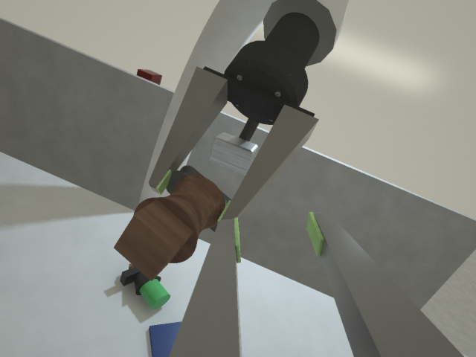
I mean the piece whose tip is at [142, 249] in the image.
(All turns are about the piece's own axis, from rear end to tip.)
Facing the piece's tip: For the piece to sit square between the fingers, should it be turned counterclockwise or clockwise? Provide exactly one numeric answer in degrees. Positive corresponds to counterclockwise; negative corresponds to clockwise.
15

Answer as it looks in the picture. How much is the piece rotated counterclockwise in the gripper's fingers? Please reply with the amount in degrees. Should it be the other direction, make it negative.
-15

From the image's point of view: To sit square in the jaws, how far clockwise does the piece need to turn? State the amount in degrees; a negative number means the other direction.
-15

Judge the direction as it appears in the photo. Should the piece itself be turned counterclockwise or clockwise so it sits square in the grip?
Counterclockwise
